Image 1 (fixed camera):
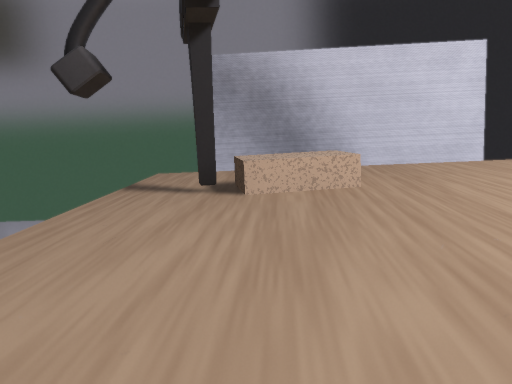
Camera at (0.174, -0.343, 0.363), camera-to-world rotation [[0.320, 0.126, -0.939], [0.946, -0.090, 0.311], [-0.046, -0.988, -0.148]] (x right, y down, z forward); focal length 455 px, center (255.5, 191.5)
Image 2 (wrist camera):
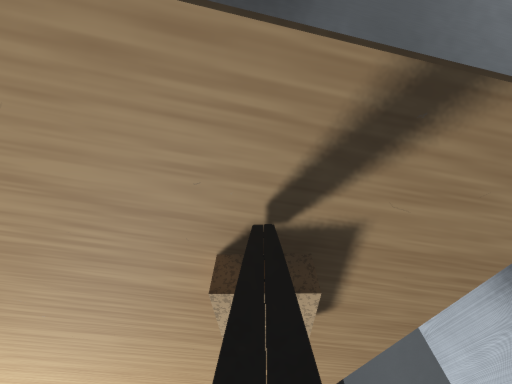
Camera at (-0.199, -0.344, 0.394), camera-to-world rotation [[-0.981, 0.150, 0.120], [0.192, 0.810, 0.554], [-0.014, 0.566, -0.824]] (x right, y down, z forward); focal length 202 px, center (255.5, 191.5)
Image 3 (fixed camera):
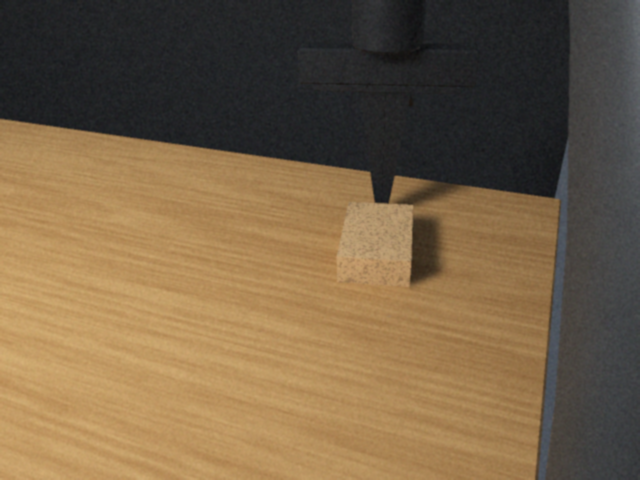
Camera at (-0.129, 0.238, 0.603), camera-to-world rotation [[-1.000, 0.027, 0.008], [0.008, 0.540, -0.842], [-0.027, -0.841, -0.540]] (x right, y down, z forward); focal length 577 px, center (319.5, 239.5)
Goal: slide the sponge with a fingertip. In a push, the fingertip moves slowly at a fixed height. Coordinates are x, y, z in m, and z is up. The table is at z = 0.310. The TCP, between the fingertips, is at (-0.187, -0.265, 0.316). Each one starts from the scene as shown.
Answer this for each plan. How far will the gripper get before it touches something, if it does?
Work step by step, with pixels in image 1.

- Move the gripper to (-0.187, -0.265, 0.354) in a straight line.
Path of the gripper's tip: (207, 184) to (205, 138)
Height above the table: 0.006 m to 0.044 m
Nothing is in the way.
Answer: All the way

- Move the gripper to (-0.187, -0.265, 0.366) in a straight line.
Path of the gripper's tip: (207, 184) to (204, 122)
Height above the table: 0.006 m to 0.056 m
Nothing is in the way.
Answer: All the way
